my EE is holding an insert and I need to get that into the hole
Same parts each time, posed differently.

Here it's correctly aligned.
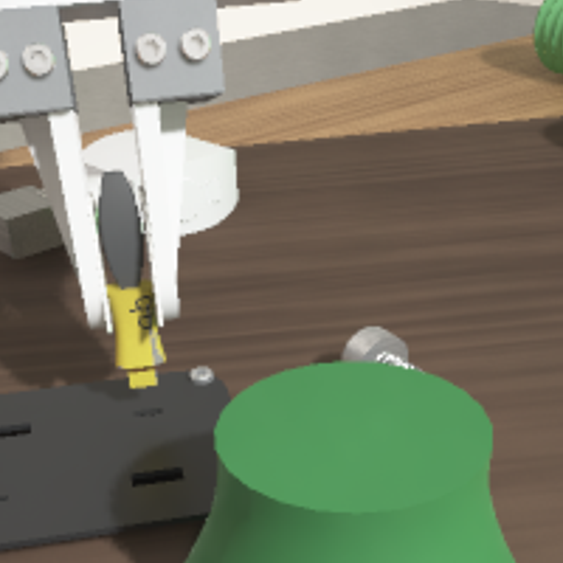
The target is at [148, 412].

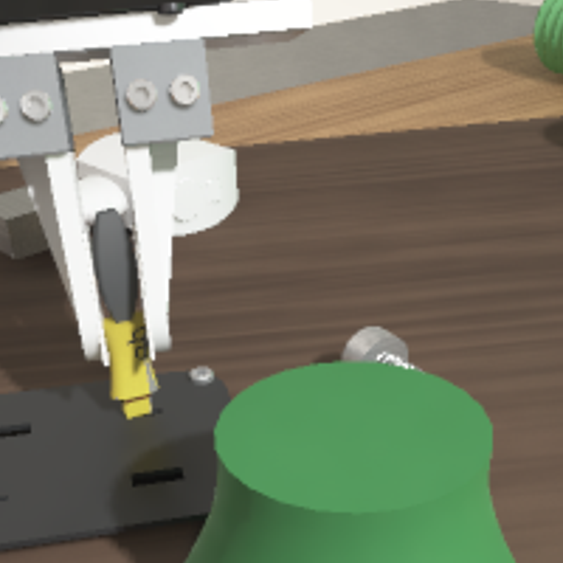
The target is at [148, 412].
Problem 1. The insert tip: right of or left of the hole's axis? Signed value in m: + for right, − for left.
-0.002
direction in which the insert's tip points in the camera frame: [0.06, 0.80, 0.60]

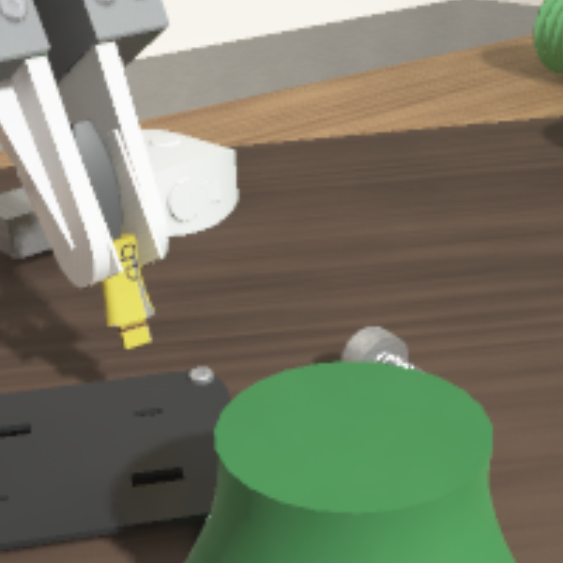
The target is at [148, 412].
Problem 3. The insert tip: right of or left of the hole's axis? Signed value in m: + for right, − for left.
0.000
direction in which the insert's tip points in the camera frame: [0.19, 0.87, 0.46]

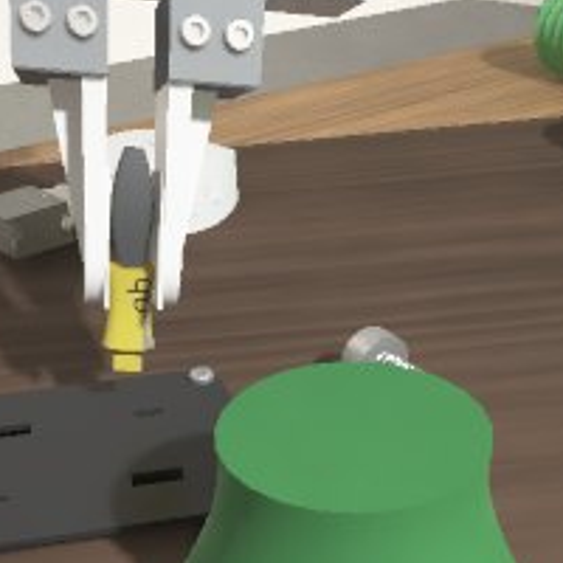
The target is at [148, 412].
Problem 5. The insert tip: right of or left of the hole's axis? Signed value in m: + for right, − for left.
-0.003
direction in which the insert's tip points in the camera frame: [-0.10, 0.82, 0.56]

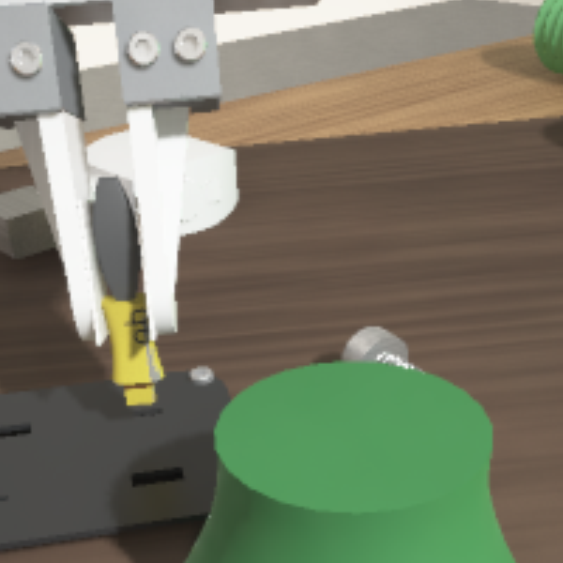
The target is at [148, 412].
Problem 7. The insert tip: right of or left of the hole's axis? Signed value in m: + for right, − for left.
-0.001
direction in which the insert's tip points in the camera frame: [0.07, 0.82, 0.57]

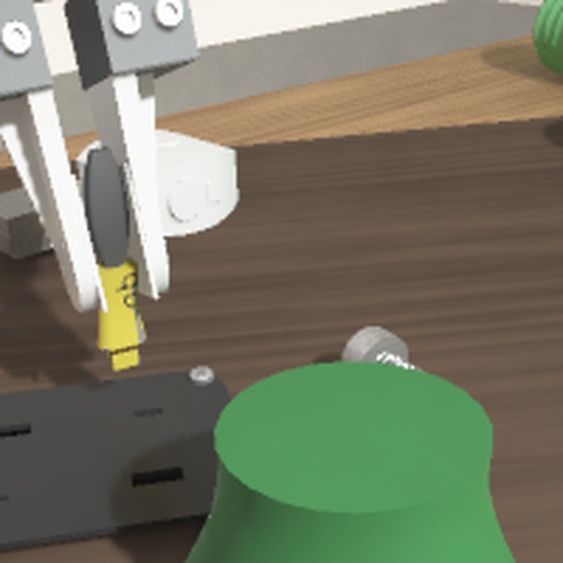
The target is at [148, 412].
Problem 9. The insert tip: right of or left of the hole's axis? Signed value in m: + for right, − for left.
-0.004
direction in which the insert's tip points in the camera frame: [0.02, 0.80, 0.60]

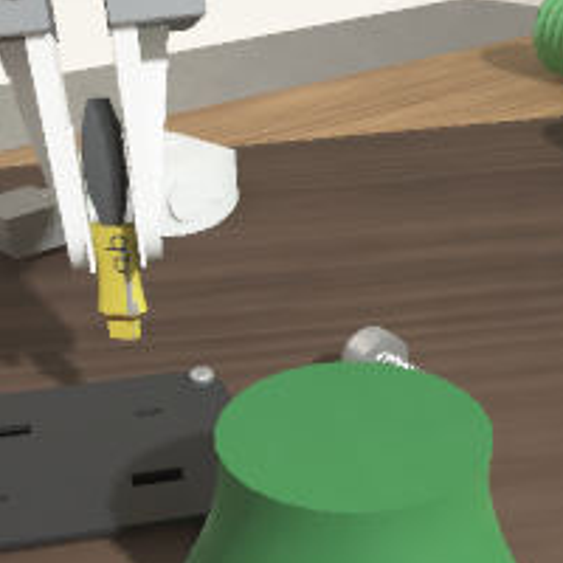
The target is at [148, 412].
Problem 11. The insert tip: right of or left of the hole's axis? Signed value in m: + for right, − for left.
-0.003
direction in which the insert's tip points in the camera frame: [0.05, 0.88, 0.46]

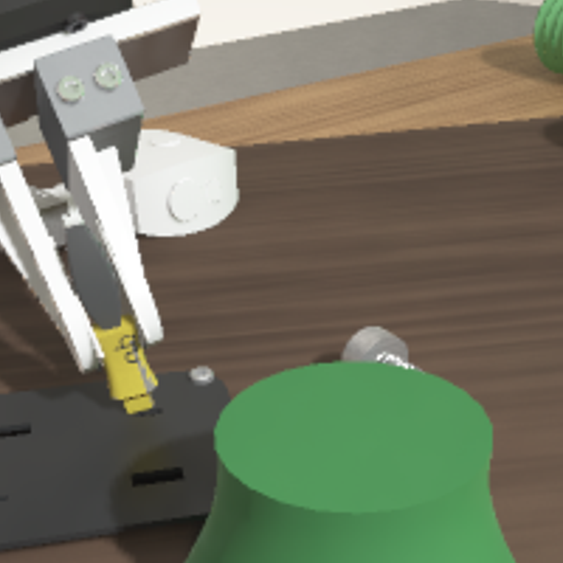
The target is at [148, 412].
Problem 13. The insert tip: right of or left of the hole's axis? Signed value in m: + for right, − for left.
-0.002
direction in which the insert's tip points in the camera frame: [0.18, 0.66, 0.73]
